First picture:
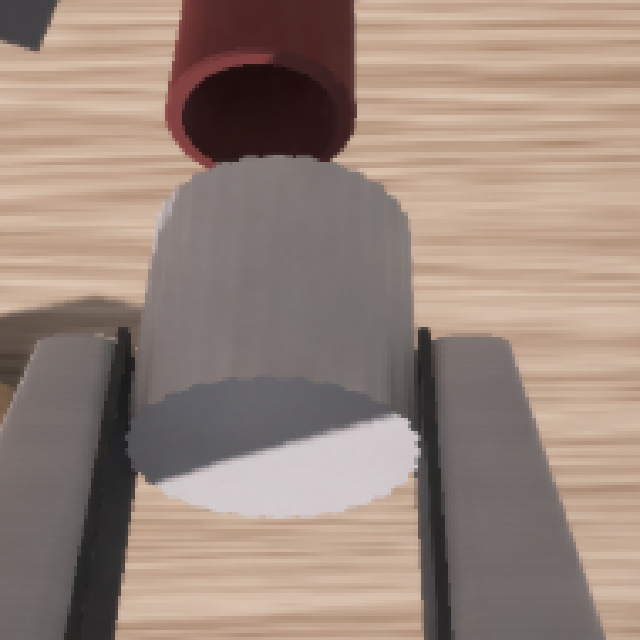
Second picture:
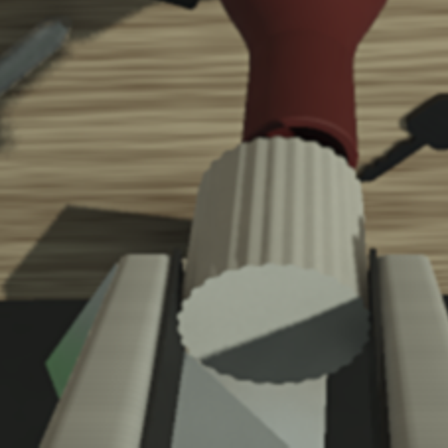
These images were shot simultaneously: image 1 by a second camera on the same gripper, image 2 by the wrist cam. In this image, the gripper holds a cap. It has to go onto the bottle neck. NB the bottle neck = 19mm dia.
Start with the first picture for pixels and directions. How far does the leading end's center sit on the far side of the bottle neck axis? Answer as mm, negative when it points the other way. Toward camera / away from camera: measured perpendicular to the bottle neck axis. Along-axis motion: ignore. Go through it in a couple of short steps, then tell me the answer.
The first picture: leading end at (283, 233), bottle neck at (260, 120)
The second picture: leading end at (280, 197), bottle neck at (299, 159)
Let g be the gap along the axis, d the offset away from the first picture's camera, and s the offset to the right in the first picture
s ≈ 2.8 mm
In the first picture it looks 9.9 mm out along the axis: 0.75 g + 0.66 d - 0.01 s = 9.9
In the second picture it looks 5.1 mm out along the axis: 0.79 g - 0.62 d - 0.03 s = 5.1
Solving: g = 9.7 mm, d = 4.0 mm
=> 4.0
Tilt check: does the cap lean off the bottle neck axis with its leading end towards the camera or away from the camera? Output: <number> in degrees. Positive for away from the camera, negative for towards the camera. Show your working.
If it were straight, the cap would be seen about 54° from end-on
It's seen about 58° from end-on
Its back end leans 58 - 54 = 4° away from the camera, so its leading end points towards the camera
=> -4
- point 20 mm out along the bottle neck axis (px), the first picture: (246, 309)
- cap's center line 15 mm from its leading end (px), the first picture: (275, 400)
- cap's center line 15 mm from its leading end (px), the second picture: (275, 296)
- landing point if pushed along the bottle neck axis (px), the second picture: (282, 141)
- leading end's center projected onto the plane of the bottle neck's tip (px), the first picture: (287, 149)
